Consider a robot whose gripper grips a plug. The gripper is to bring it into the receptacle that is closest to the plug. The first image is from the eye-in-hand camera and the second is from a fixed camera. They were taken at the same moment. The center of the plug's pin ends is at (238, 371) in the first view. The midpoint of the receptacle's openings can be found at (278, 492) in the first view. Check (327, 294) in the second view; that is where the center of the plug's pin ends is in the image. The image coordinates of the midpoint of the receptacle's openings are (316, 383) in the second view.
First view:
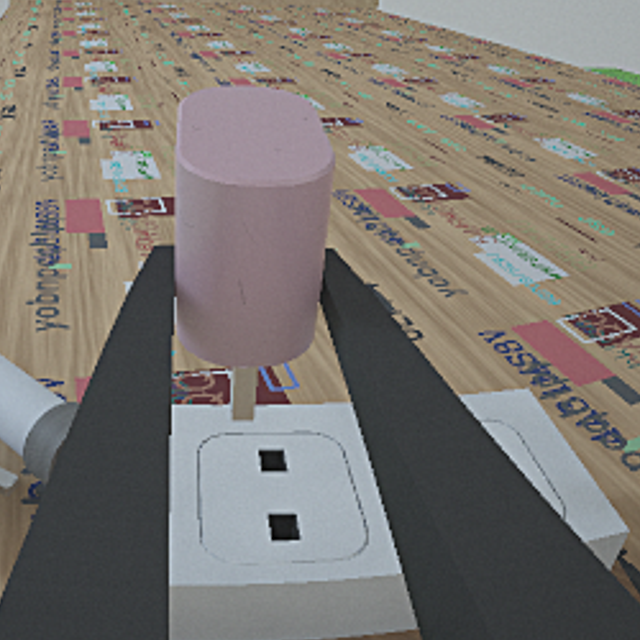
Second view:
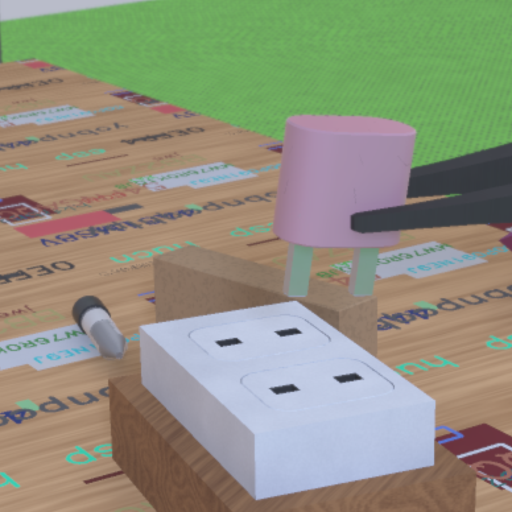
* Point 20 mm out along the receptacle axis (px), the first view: (285, 424)
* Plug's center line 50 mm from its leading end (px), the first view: (251, 141)
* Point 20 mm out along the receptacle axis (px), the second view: (316, 324)
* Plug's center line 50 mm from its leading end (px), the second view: (350, 133)
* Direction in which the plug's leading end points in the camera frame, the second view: [-0.09, 0.94, 0.33]
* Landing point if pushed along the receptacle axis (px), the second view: (327, 395)
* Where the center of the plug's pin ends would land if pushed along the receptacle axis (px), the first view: (231, 490)
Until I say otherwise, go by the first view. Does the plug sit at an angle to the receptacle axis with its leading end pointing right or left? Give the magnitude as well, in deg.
0 degrees
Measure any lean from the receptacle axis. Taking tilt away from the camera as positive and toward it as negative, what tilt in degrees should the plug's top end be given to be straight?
+8°
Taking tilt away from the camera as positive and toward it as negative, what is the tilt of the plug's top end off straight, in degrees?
-8°
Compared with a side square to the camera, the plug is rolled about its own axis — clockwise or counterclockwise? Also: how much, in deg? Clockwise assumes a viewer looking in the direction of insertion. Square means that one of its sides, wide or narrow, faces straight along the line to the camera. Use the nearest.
Counterclockwise, 5 degrees
